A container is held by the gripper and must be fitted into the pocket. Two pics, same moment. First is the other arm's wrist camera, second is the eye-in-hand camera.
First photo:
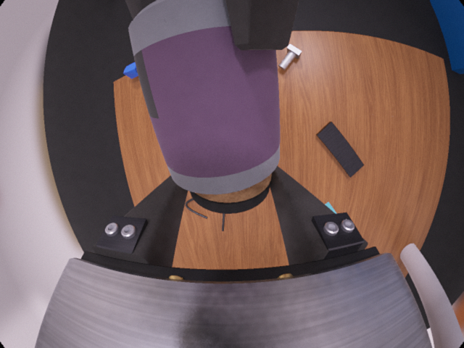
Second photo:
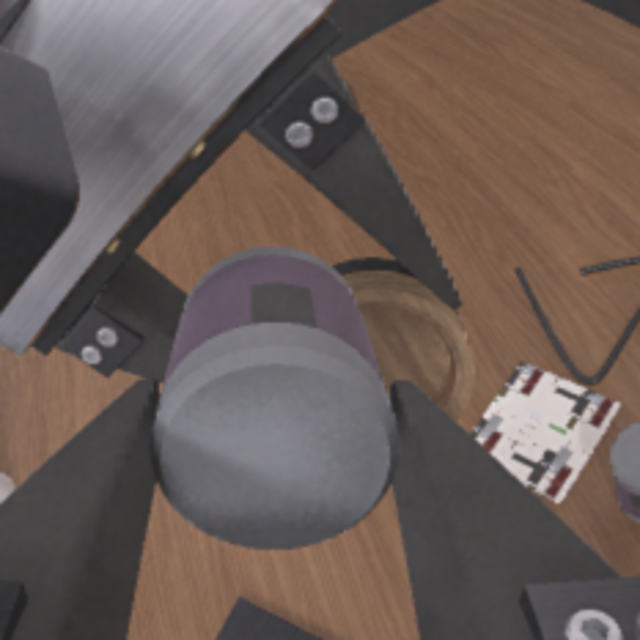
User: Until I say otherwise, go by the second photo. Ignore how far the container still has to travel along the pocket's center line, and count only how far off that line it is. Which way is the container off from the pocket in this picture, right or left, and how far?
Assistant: Left, 27 mm
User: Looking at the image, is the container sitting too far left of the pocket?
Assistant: Yes
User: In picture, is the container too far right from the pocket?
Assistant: No
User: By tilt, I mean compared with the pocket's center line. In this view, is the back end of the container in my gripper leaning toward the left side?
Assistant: No
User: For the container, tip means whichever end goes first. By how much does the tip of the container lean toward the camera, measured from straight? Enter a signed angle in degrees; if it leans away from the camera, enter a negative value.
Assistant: -3°
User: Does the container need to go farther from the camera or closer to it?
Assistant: Farther from the camera, by 27 mm.
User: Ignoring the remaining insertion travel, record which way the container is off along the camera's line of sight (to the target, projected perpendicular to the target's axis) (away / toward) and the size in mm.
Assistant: Toward, 27 mm
